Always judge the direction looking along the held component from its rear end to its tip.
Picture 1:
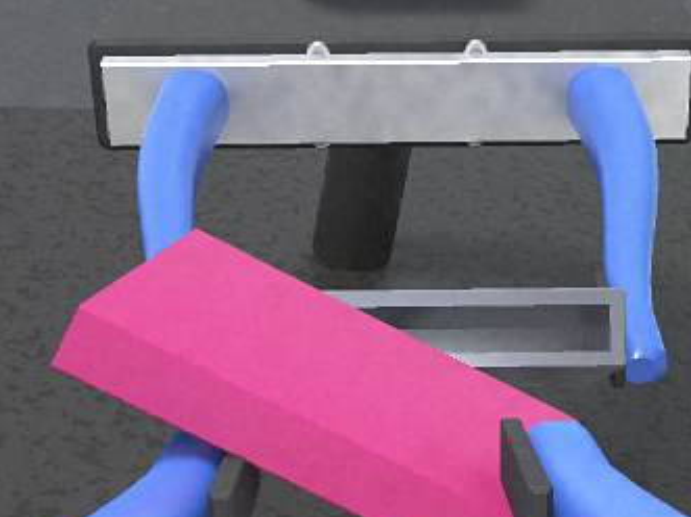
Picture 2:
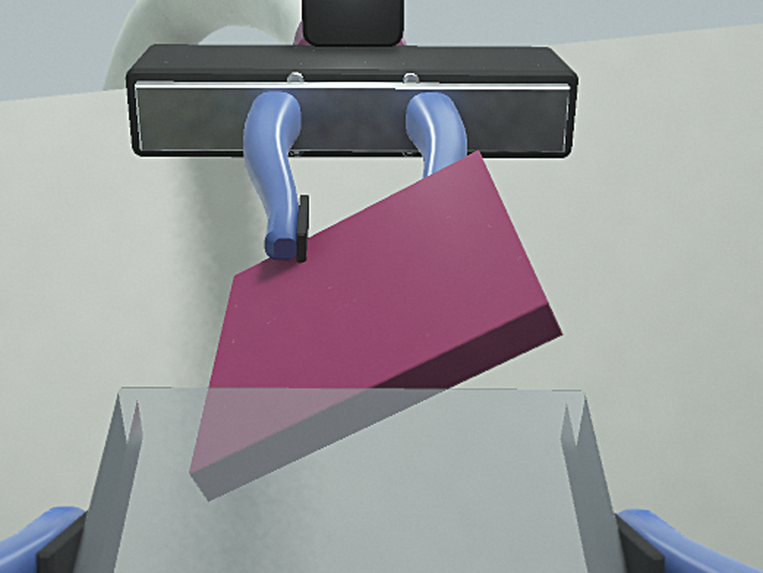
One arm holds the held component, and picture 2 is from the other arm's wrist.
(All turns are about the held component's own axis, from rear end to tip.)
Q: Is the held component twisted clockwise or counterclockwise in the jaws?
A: Clockwise
